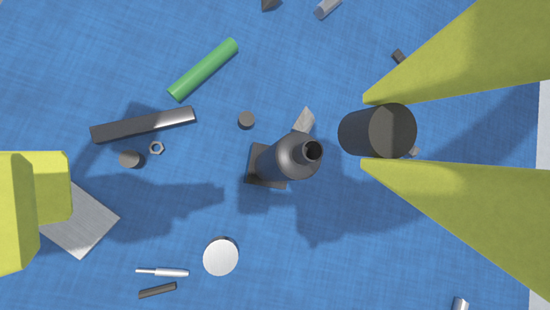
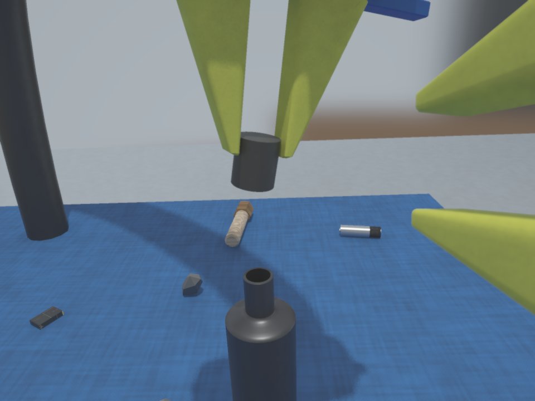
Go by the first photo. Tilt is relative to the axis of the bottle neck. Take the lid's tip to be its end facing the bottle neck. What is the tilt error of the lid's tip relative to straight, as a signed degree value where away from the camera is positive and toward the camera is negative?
+5°

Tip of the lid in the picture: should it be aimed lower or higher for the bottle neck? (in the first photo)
lower

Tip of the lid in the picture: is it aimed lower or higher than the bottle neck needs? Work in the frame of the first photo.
higher
